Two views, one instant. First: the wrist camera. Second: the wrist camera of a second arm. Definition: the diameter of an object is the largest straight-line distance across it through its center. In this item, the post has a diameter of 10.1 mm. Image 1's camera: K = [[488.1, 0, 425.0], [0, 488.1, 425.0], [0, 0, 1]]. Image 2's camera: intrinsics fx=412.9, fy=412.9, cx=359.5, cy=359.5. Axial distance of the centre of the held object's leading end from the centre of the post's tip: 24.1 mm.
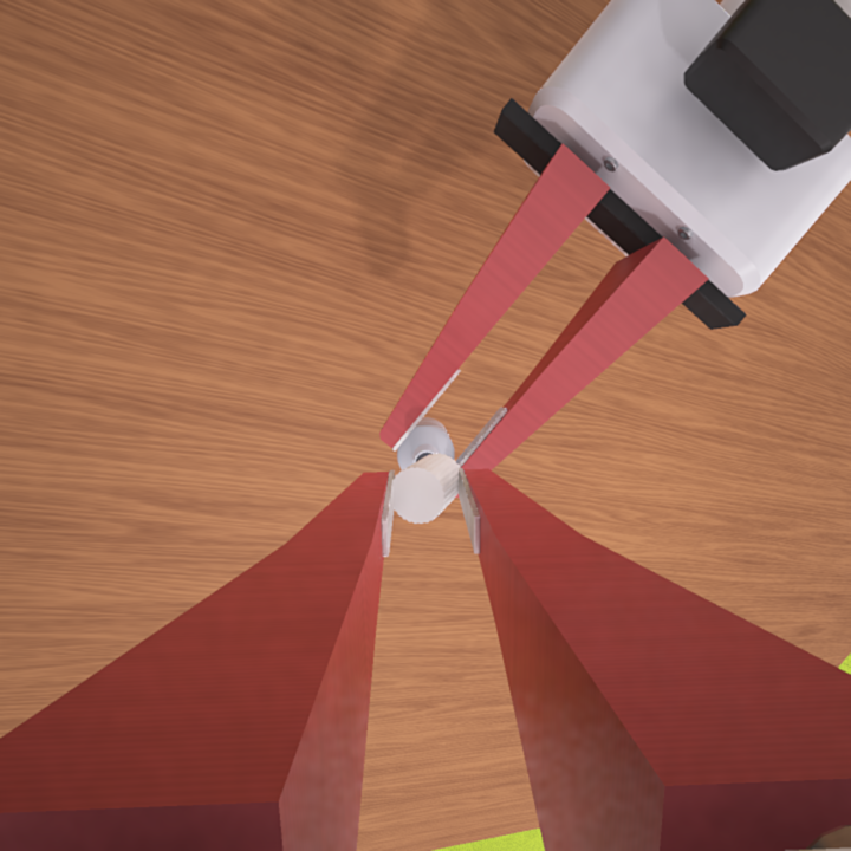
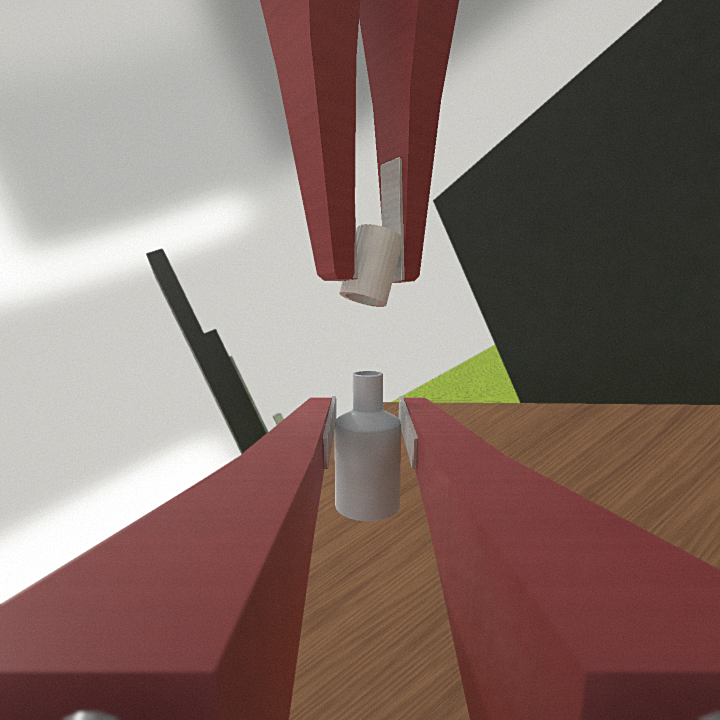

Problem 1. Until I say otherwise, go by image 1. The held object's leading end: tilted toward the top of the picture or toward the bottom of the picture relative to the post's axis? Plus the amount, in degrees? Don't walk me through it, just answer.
down, 1°
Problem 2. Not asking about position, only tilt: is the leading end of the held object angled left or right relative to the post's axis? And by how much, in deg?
right, 19°
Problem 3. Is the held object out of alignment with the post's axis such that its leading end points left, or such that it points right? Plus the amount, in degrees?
right, 19°
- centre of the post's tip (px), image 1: (427, 463)
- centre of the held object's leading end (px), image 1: (438, 478)
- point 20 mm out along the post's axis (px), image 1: (428, 477)
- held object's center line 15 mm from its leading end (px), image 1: (423, 489)
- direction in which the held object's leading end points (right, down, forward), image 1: [0.30, -0.12, 0.95]
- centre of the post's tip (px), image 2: (367, 373)
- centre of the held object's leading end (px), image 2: (362, 299)
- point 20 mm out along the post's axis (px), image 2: (368, 312)
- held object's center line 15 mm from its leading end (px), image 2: (374, 254)
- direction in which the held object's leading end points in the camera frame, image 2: [-0.25, 0.97, -0.04]
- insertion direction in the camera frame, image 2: [0.00, 0.99, 0.15]
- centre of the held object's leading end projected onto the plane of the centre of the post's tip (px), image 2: (362, 374)
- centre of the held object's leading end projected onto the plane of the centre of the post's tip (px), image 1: (435, 461)
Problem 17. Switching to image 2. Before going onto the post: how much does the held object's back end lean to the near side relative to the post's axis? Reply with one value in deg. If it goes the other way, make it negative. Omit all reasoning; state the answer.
-12
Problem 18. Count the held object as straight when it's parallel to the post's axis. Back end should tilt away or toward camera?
toward
